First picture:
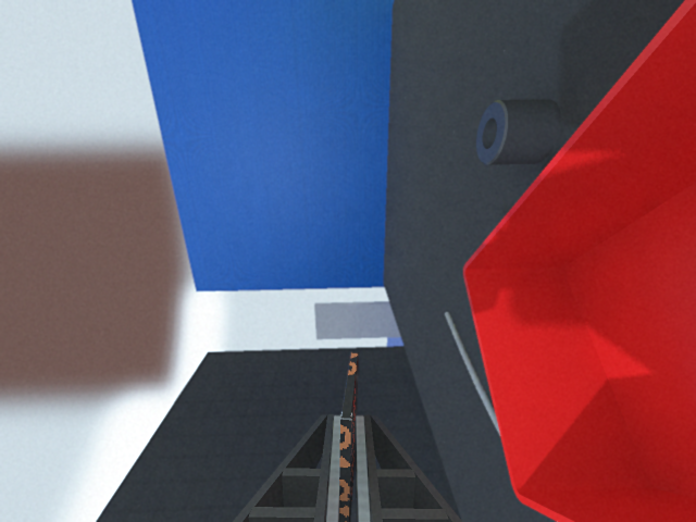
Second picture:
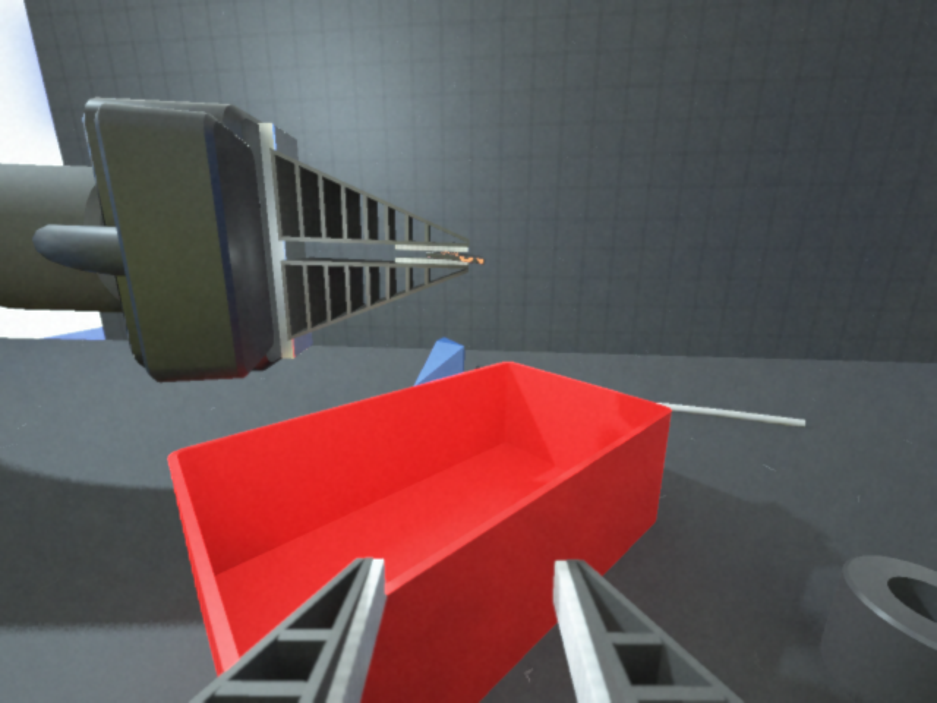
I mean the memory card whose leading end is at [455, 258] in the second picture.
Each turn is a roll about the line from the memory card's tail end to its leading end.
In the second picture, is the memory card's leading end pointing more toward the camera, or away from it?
toward
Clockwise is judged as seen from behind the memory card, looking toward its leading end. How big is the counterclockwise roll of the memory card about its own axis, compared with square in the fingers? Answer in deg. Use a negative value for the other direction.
4.8
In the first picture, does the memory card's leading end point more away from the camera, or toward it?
toward
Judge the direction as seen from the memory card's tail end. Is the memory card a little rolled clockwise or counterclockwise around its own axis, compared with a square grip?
counterclockwise
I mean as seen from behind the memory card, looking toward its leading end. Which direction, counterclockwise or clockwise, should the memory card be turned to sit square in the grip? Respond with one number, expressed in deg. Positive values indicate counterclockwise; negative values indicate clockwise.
-4.8
